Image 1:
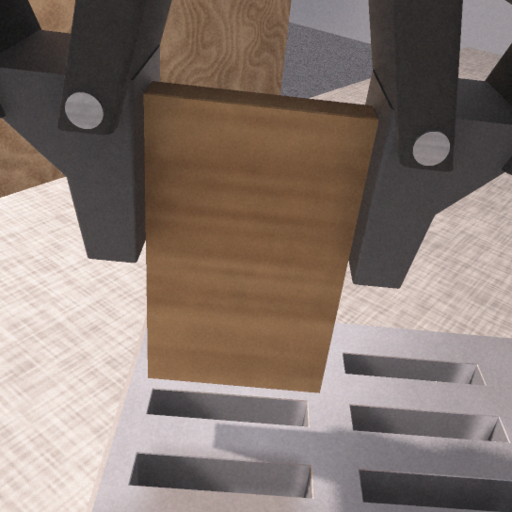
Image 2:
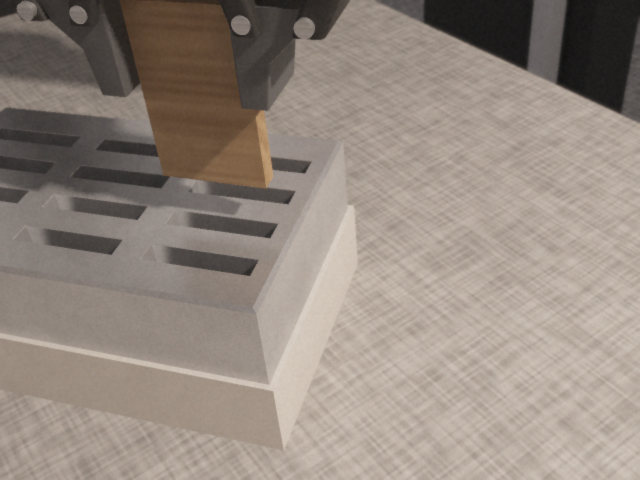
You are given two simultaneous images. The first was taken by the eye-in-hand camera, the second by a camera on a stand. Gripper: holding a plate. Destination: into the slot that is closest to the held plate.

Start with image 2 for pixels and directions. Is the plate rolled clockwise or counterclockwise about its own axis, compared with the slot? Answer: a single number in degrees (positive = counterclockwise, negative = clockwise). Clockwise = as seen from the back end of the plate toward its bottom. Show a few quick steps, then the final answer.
Across its bottom, its midline runs from x=167, y=170 to x=270, y=183
Matched to the slot, that would run from x=167, y=170 to x=270, y=182
So it's rolled about 0°
So: 0
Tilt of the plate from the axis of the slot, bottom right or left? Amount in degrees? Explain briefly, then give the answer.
Bottom at x=217, y=176
50 mm back along its center line: x=185, y=12
If it were straight, that would be at x=185, y=12
The difference has a component of 0.0 px right
At about 4.04 px/mm, that's 0.0 / 4.04 = 0.0 mm
Its back end leans asin(0.0 / 50) = 0° that way
So: 0°
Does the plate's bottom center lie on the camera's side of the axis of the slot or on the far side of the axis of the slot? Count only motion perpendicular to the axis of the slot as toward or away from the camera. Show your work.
Image 2: bottom at x=217, y=176, slot at x=221, y=223
Image 1: bottom at x=235, y=375, slot at x=229, y=407
Let g be the gap along the axis, d the offset away from image 2's camera, and s the offset to the right in image 2
s ≈ 1.7 mm
In image 2 it looks 13.5 mm out along the axis: 0.79 g + 0.61 d = 13.5
In image 1 it looks 6.0 mm out along the axis: 0.67 g - 0.65 d - 0.37 s = 6.0
Solving: g = 13.9 mm, d = 4.1 mm
So: far side
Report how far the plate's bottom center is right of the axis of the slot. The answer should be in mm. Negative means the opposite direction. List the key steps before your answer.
Bottom at x=217, y=176, slot at x=221, y=223
Gap along the axis ≈ 13.8 mm
Pushed straight in, it lands at x=225, y=214
Its miss has a component of 5.7 px right
Scale that way ≈ 3.37 px/mm
Offset = 5.7 / 3.37 = 1.7 mm
So: 1.7
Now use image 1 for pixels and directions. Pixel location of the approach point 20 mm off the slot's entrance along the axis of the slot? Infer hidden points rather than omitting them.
x=236, y=335
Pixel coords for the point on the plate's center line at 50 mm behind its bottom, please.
x=260, y=126
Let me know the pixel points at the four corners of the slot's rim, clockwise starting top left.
x=153, y=388, x=307, y=401, x=308, y=426, x=146, y=413
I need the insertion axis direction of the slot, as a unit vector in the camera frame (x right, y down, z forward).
[-0.11, 0.84, 0.54]
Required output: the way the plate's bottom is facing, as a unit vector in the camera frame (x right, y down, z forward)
[-0.11, 0.84, 0.54]
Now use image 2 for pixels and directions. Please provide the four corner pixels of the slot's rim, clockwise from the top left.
x=175, y=209, x=278, y=223, x=270, y=237, x=165, y=223
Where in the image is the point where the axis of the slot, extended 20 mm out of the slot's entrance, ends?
x=210, y=167
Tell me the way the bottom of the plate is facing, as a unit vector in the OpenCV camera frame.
[0.08, 0.77, 0.64]
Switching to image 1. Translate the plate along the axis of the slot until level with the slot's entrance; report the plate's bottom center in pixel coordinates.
x=230, y=423
